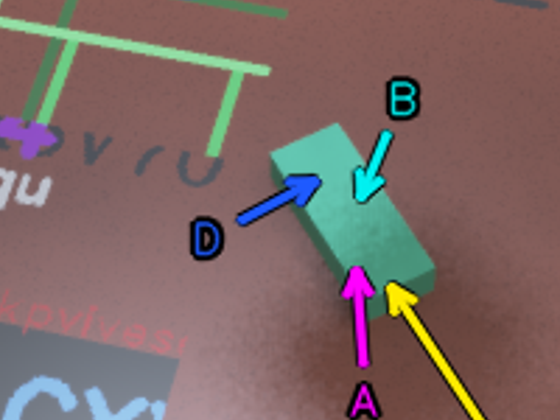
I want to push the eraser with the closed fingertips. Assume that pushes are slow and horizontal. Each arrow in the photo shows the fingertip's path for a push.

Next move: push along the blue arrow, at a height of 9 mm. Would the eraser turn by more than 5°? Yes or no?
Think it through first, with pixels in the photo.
The push goes from (241, 220) to (314, 181).
In the photo, it goes mostly right.
The center of mass is at (350, 221).
The push's line passes above the center of mass.
Pushing right, above the center of mass, turns it clockwise.
Answer: Yes
